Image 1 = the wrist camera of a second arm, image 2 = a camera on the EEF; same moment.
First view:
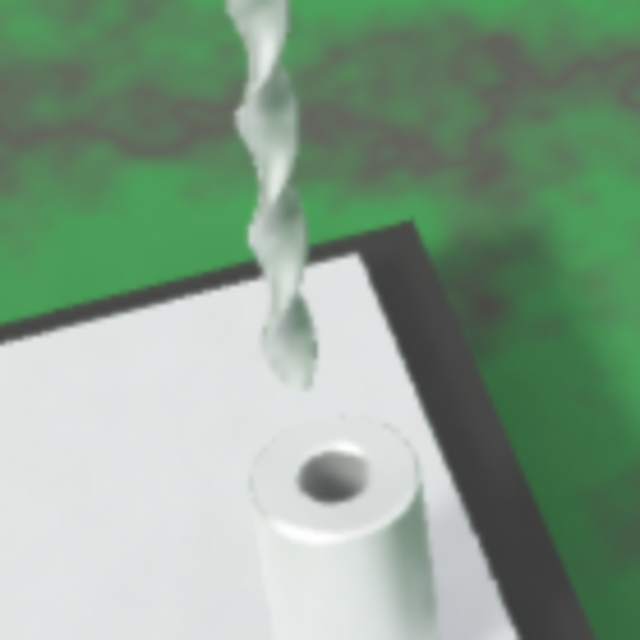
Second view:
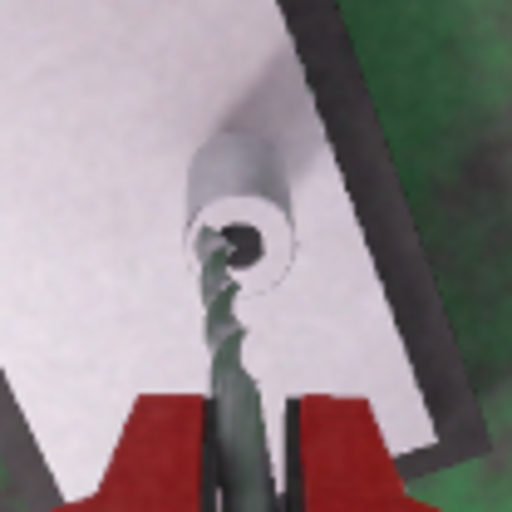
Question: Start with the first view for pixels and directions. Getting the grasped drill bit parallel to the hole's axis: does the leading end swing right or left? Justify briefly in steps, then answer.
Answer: Leading end at (290, 374)
30 mm back along its center line: (263, 68)
If it were straight, that would be at (241, 71)
The difference has a component of 22.1 px right
At about 14.49 px/mm, that's 22.1 / 14.49 = 1.5 mm
Its rear end leans asin(1.5 / 30) = 3° that way, so its leading end points left
Answer: right

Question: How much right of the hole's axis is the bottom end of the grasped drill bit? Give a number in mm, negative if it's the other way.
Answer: -2.1

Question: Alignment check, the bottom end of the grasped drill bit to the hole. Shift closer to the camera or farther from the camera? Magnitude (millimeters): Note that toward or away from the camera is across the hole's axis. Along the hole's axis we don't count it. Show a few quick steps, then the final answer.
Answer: The first view: leading end at (290, 374), hole at (334, 473)
The second view: leading end at (214, 238), hole at (239, 246)
Let g be the gap along the axis, d the offset away from the first view's camera, and s the offset to the right in the first view
s ≈ -2.1 mm
In the first view it looks 8.0 mm out along the axis: 0.69 g + 0.72 d = 8.0
In the second view it looks -1.0 mm out along the axis: 0.38 g - 0.91 d - 0.16 s = -1.0
Solving: g = 7.0 mm, d = 4.4 mm
Answer: closer, 4.4 mm
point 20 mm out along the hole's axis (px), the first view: (305, 285)
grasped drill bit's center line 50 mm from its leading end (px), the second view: (244, 459)
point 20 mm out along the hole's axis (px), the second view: (242, 319)
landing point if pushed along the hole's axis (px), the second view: (214, 216)
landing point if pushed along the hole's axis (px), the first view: (300, 438)

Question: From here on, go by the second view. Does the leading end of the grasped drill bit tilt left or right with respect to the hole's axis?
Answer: left
